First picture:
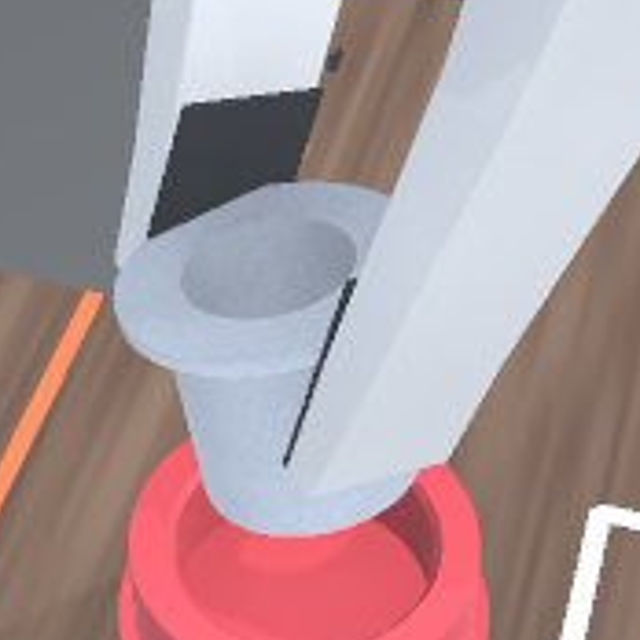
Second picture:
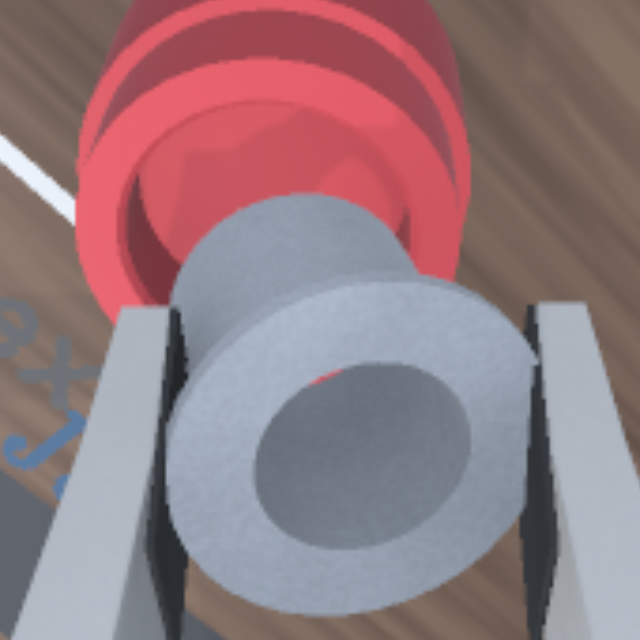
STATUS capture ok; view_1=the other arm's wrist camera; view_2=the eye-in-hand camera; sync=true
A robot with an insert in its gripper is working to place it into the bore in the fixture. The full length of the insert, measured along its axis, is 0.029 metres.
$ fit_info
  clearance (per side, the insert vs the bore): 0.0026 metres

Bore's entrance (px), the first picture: (303, 537)
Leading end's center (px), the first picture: (312, 462)
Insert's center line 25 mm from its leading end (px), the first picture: (274, 294)
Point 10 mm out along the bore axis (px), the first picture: (304, 486)
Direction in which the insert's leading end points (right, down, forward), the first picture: [0.21, 0.83, 0.52]
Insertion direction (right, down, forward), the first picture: [0.03, 0.72, 0.69]
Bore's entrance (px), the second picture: (267, 239)
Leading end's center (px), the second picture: (293, 308)
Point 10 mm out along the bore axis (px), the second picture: (262, 286)
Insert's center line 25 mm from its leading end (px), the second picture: (353, 436)
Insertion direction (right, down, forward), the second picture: [0.02, -0.55, 0.83]
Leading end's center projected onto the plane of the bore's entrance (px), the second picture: (296, 264)
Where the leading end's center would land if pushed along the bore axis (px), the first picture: (312, 509)
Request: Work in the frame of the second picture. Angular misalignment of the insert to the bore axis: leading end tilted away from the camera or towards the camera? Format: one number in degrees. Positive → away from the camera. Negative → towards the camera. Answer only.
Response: 5
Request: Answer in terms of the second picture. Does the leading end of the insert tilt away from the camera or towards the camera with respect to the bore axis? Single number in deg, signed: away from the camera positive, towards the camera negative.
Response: 5
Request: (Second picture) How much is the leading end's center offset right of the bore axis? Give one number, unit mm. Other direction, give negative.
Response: 3.5
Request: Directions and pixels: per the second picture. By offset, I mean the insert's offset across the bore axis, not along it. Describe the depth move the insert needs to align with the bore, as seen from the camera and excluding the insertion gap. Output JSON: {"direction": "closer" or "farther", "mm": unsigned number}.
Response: {"direction": "closer", "mm": 2.8}
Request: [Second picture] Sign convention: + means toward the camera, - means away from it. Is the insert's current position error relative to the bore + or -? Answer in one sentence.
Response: The error is -.
